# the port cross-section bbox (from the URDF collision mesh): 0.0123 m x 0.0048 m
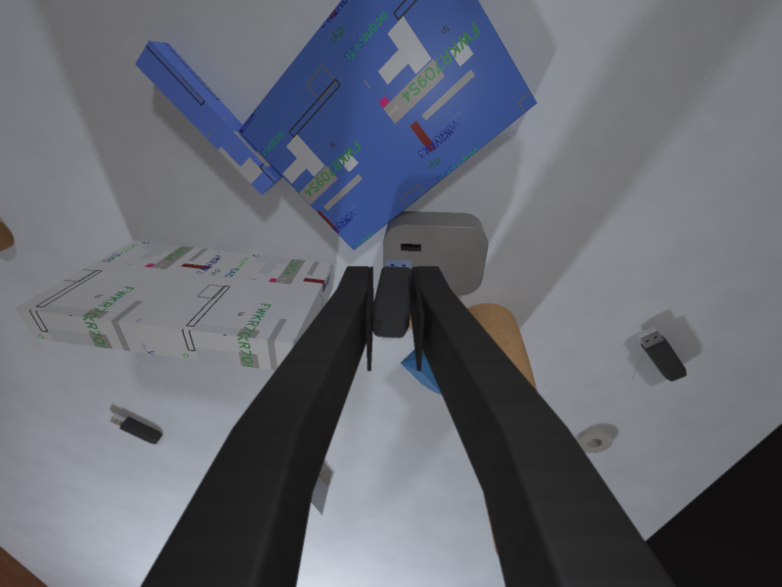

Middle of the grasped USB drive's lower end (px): (398, 264)
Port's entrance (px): (410, 247)
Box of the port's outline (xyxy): [400, 243, 421, 251]
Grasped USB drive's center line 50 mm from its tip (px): (389, 326)
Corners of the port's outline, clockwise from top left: (400, 243), (421, 244), (421, 251), (400, 250)
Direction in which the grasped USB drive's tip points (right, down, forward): [0.10, -0.55, 0.83]
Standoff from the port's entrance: 36 mm
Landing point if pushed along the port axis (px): (403, 235)
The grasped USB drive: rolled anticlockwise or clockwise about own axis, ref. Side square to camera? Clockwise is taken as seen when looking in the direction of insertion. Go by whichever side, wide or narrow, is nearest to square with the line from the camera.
Anticlockwise
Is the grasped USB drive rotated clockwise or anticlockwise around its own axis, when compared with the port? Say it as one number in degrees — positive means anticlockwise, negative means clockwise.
0
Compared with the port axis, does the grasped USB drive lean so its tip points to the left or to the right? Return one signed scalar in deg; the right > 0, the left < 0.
0
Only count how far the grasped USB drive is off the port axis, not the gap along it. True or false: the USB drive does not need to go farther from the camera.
False
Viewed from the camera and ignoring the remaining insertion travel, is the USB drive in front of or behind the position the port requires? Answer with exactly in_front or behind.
in_front
